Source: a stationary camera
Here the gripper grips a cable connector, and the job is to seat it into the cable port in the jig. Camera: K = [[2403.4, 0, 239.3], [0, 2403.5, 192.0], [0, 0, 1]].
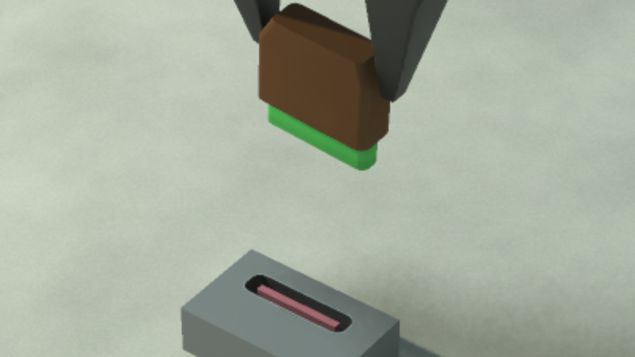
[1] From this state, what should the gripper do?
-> Swing the cable connector's top 2.4° left and 4.2° away from the camera, pivoting on its bottom. Move the cable connector 6 mm left and 7 mm toward the camera. Then guide it straight in.
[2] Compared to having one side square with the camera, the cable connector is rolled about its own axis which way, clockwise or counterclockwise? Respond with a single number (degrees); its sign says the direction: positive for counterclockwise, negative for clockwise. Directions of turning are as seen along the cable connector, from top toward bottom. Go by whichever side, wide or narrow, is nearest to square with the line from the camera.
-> -35.7
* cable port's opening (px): [298, 303]
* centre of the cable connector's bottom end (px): [321, 140]
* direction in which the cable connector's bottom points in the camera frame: [-0.01, 0.74, 0.68]
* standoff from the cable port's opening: 46 mm
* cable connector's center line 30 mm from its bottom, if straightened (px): [320, 36]
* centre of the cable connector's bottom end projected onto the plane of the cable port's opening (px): [322, 285]
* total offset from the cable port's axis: 9 mm
